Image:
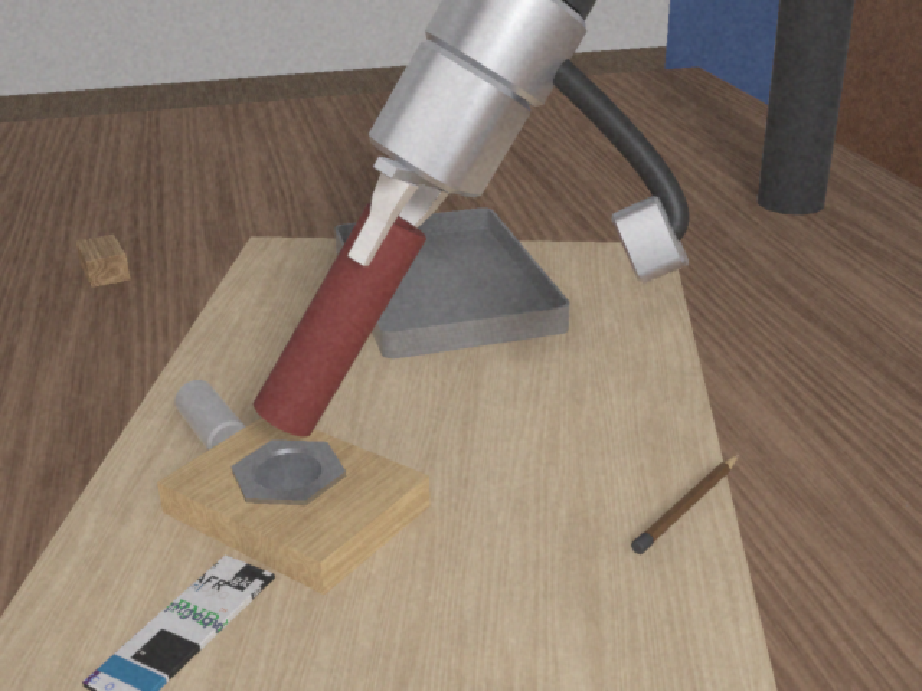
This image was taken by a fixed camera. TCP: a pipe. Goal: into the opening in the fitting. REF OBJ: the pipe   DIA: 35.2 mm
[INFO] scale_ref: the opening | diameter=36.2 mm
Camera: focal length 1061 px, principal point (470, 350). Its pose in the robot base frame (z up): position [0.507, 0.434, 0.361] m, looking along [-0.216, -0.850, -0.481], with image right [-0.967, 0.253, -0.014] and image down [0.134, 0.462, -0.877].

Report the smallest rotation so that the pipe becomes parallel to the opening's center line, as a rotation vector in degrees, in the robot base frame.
[-5, 34, 0]
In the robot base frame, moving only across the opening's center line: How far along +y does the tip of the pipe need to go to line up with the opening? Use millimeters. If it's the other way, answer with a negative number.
0.3
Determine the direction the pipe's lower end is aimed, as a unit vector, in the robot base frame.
[0.57, 0.08, -0.82]
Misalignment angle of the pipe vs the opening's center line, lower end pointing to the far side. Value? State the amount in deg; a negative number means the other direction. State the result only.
-7
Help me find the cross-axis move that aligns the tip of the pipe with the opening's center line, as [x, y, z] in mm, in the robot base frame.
[0.2, 0.3, 0.0]
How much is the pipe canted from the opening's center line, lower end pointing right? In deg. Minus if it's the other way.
-34
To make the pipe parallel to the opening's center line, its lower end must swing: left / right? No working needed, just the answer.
right
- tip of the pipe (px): (282, 417)
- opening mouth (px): (288, 468)
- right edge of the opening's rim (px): (321, 464)
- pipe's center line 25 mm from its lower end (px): (305, 379)
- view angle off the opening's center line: 56 deg
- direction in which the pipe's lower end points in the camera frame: [-0.51, 0.83, 0.20]
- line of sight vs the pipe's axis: 70 deg
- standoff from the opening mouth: 32.8 mm
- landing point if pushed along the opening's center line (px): (288, 468)
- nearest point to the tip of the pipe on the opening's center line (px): (282, 418)
